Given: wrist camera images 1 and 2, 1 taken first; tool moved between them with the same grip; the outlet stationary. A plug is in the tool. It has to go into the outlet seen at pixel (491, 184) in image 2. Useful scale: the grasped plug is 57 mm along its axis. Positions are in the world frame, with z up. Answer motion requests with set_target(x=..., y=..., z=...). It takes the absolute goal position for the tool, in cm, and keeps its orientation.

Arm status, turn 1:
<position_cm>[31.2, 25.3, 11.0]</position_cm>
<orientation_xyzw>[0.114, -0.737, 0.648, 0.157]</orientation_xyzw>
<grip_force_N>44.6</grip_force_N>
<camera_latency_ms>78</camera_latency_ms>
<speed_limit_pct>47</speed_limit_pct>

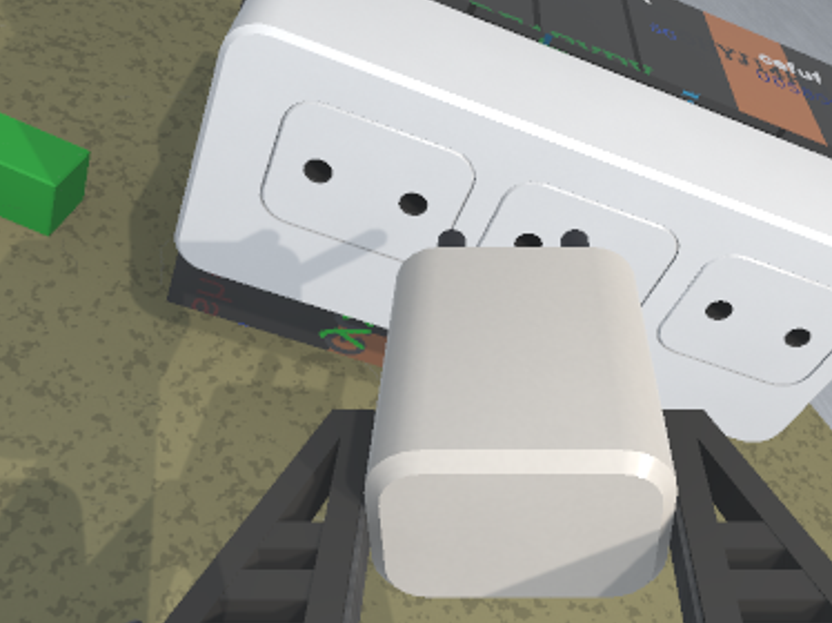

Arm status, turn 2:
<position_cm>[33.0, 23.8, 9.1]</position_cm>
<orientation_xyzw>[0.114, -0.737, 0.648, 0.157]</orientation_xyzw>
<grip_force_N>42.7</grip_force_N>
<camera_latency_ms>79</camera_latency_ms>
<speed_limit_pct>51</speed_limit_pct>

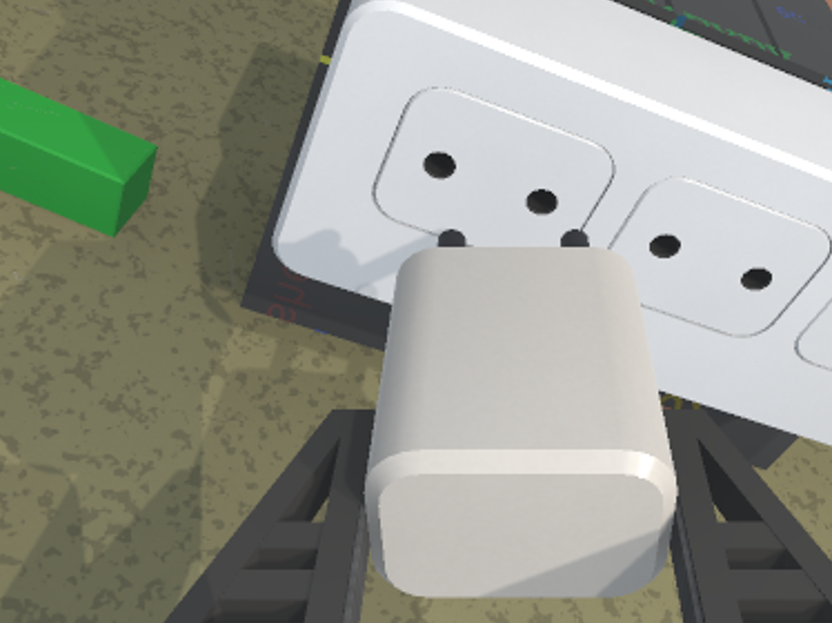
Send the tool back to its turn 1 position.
set_target(x=31.2, y=25.3, z=11.0)
